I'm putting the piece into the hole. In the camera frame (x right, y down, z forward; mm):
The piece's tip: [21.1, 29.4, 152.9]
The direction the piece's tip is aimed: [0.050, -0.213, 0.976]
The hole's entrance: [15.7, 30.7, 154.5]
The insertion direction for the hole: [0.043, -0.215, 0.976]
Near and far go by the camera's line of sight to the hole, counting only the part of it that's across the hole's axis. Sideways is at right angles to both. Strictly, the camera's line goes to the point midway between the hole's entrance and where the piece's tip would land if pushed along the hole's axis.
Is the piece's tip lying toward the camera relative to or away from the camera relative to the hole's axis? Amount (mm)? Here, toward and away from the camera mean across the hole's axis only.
0.6 mm toward

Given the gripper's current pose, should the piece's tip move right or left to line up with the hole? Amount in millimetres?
5.7 mm left

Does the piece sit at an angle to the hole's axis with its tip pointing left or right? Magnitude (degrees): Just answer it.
0°
